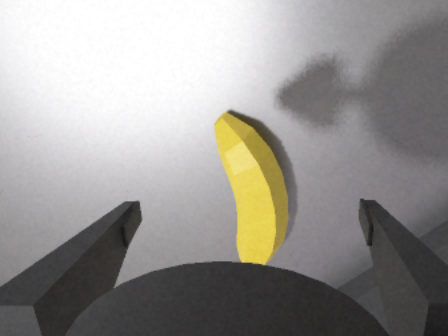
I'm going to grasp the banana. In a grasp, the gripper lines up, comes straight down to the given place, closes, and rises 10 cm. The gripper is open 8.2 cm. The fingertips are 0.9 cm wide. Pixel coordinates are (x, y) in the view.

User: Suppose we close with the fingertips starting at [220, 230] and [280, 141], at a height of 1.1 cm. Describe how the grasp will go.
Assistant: It's held firmly, and lifts cleanly.
